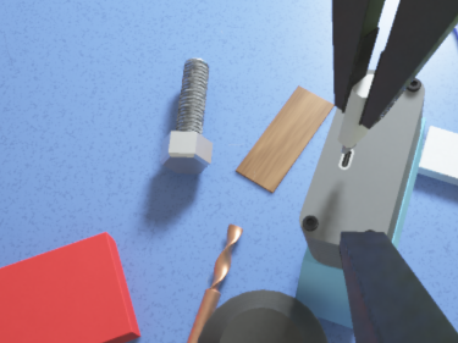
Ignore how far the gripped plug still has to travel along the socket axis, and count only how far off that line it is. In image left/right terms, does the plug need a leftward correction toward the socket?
Yes
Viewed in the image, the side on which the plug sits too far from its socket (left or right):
Right
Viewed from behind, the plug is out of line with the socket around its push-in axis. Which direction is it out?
Clockwise
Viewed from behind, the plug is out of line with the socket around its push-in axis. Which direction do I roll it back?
Counterclockwise
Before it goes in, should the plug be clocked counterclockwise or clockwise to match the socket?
counterclockwise
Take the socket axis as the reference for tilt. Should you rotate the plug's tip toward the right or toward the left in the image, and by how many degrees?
Toward the right, 15°
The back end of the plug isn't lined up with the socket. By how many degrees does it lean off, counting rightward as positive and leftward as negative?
+15°
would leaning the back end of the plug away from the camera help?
no
